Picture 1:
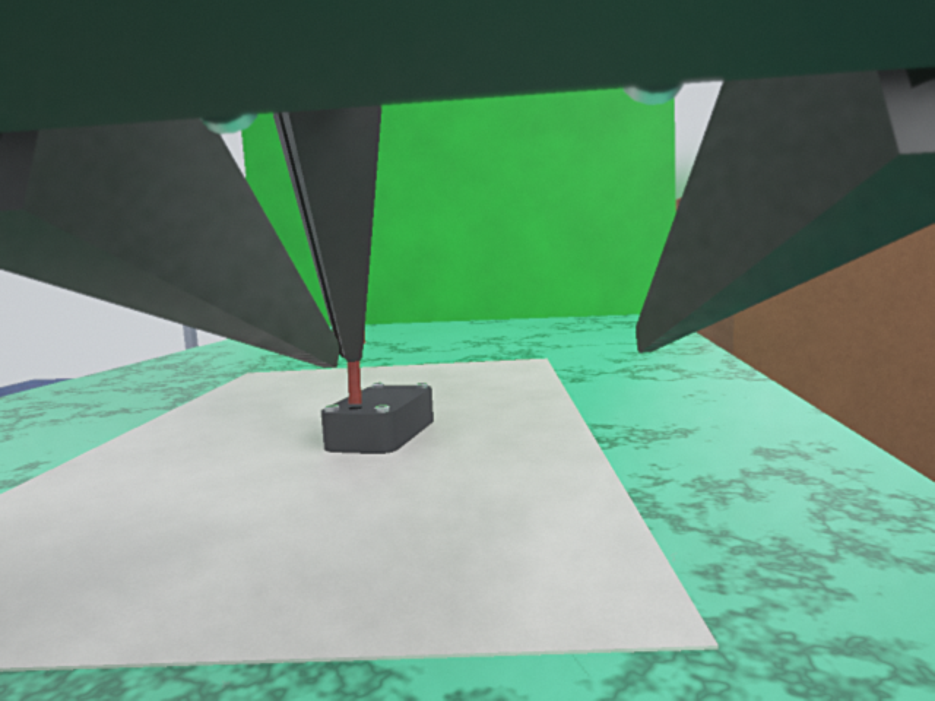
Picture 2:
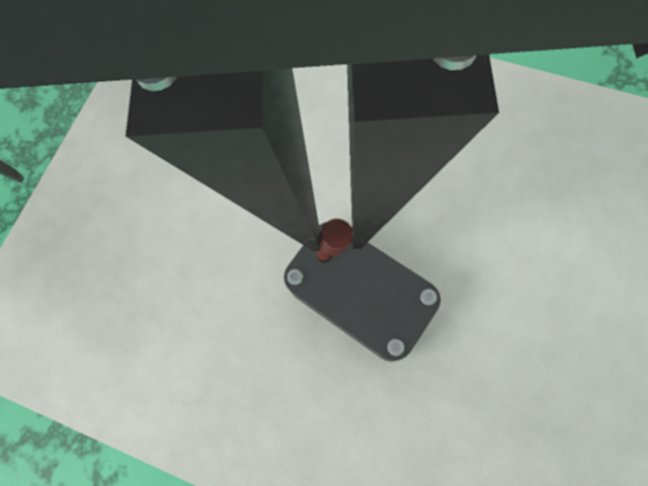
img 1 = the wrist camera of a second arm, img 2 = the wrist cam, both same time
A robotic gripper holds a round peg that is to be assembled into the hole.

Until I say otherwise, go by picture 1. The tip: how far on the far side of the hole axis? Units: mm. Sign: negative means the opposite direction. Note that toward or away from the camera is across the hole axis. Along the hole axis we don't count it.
-0.1
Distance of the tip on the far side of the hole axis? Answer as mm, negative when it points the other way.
-0.1
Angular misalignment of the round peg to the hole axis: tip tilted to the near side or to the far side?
Near side
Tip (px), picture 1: (355,403)
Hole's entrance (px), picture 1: (355,408)
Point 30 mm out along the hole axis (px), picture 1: (349,338)
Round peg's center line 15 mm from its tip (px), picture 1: (353,368)
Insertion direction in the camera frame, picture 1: [0.05, 0.99, 0.14]
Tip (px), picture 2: (324,253)
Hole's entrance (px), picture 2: (324,255)
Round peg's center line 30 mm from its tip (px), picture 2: (335,236)
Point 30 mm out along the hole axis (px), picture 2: (318,232)
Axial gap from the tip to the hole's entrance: 1.9 mm
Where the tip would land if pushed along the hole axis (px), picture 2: (324,255)
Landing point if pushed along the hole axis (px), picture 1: (355,408)
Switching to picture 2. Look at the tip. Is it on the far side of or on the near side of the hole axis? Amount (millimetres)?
0.0 mm
